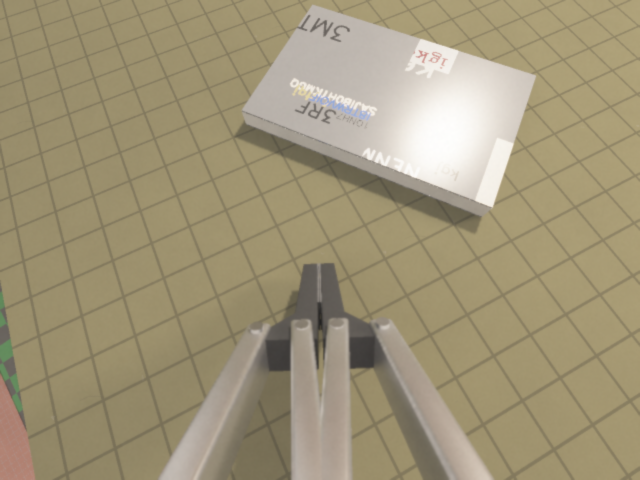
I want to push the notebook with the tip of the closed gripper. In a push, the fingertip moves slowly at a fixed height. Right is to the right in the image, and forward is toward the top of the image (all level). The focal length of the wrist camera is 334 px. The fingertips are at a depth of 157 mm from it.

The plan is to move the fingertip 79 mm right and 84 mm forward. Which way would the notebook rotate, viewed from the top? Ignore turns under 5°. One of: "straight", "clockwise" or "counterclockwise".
counterclockwise
